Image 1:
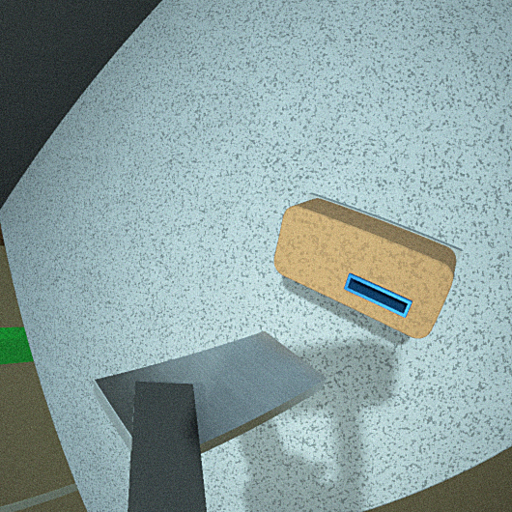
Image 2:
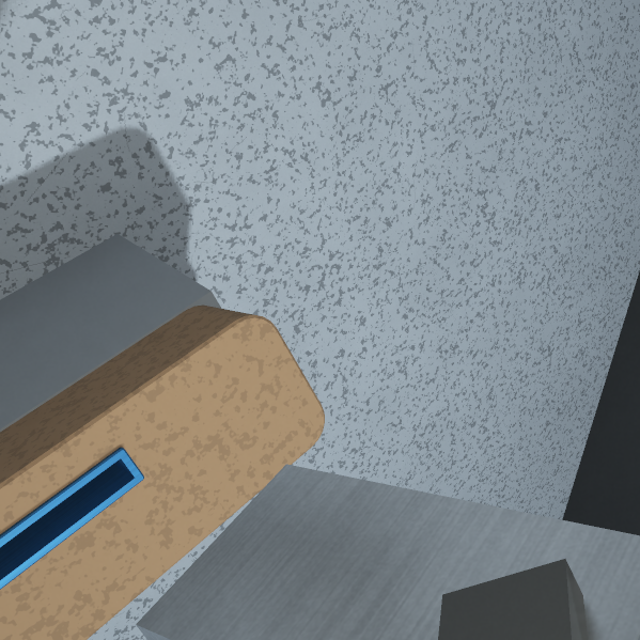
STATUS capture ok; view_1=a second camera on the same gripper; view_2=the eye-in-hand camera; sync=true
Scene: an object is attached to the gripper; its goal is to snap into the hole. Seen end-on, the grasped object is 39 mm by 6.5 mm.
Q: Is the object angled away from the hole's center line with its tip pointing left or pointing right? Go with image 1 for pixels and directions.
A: Right
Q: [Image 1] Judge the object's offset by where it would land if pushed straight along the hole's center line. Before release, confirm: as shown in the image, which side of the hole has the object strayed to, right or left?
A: Left
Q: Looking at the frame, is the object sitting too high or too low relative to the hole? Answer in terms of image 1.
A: Too low
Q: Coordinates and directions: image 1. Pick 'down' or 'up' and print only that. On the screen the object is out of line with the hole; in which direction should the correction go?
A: up
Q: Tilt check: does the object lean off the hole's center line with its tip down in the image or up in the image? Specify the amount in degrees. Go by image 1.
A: Down, 6°
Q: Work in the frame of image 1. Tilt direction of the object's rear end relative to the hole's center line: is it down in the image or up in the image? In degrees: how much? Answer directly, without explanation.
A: Up, 6°
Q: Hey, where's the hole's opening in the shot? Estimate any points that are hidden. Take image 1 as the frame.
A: (377, 295)
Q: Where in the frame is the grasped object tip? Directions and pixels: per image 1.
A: (292, 359)
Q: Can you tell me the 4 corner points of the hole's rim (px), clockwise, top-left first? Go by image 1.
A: (350, 277), (408, 303), (403, 313), (347, 287)
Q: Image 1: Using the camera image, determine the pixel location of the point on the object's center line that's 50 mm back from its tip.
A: (206, 395)
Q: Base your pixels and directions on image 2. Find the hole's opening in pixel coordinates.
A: (58, 520)
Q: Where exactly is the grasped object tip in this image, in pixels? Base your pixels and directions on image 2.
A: (224, 548)
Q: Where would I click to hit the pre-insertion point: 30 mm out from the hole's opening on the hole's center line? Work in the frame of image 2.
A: (94, 555)
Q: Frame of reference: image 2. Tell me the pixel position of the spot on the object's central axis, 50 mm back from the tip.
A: (425, 610)
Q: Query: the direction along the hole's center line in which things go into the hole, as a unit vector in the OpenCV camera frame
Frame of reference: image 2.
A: [-0.68, -0.03, 0.73]
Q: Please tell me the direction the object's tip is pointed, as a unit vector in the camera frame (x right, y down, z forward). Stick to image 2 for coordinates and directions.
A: [-0.83, 0.01, 0.56]
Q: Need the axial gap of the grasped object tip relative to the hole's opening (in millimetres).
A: 81.5 mm
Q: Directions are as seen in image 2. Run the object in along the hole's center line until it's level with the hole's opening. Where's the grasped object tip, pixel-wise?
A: (93, 457)
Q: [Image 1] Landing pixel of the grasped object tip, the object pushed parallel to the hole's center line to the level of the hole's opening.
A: (352, 297)
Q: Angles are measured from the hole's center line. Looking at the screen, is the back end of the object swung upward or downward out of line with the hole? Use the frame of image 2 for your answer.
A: upward
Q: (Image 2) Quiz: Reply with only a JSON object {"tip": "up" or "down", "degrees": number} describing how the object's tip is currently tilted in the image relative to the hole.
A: {"tip": "down", "degrees": 2}
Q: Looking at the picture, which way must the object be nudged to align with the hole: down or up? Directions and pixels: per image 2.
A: Down
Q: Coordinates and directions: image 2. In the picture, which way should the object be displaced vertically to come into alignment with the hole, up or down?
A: Down
